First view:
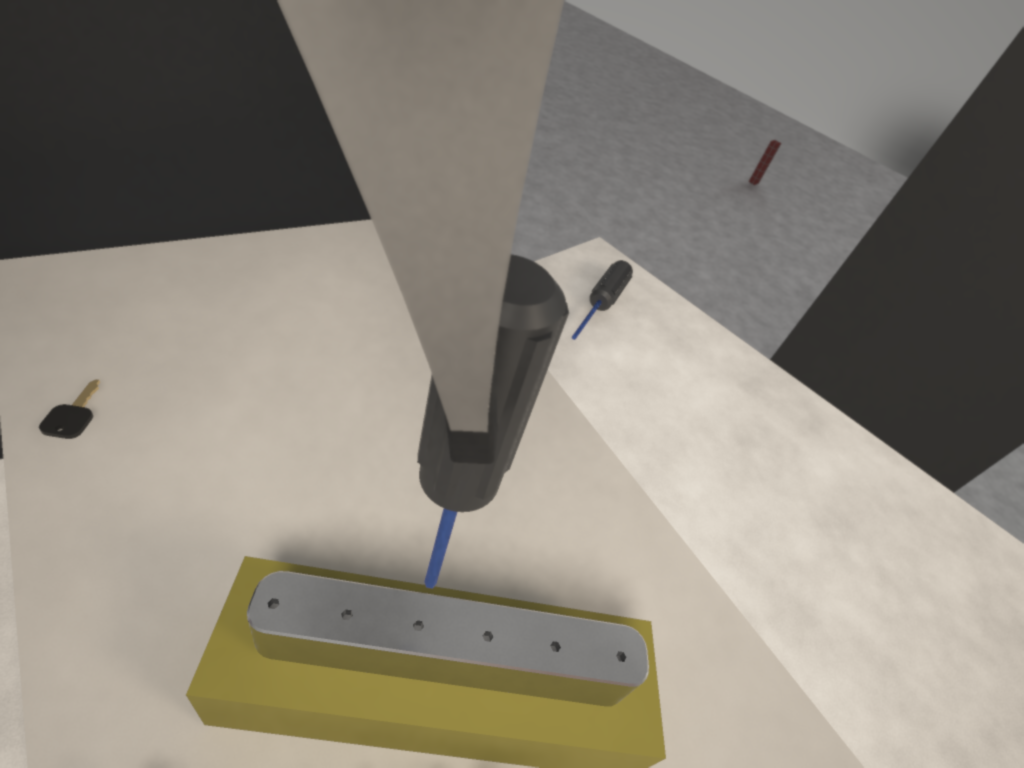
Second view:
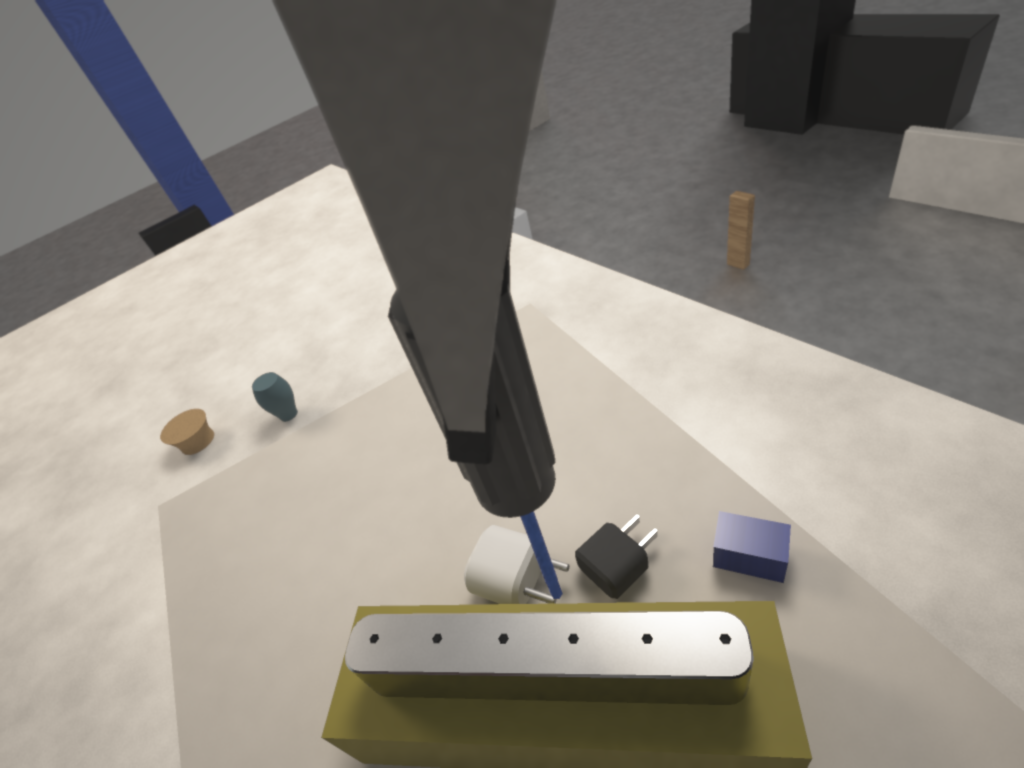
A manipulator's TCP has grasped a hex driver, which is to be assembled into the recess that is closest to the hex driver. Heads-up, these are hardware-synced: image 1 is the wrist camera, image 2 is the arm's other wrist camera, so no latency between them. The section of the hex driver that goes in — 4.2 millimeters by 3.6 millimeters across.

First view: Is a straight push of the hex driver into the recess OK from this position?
Yes. It's lined up and straight, so slide it straight in.
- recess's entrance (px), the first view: (418, 625)
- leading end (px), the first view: (430, 583)
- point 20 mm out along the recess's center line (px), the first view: (424, 604)
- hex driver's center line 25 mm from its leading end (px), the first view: (439, 548)
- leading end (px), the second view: (556, 594)
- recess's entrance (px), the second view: (573, 638)
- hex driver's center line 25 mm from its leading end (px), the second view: (543, 557)
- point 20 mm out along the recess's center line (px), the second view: (565, 616)
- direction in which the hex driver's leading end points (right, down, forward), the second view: [0.22, 0.70, 0.68]
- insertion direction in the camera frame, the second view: [0.22, 0.70, 0.68]
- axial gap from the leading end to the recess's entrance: 3.8 cm
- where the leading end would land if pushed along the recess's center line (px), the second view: (573, 639)
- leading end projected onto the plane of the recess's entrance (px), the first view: (418, 625)
